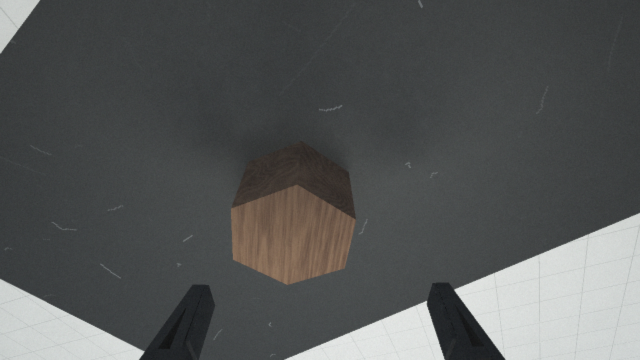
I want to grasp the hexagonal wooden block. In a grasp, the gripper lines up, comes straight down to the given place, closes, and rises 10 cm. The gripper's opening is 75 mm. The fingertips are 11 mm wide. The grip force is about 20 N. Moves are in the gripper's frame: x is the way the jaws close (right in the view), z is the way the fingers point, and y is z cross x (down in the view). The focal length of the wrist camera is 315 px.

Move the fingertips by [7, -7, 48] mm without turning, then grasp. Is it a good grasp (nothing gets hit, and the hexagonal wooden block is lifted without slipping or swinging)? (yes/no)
no
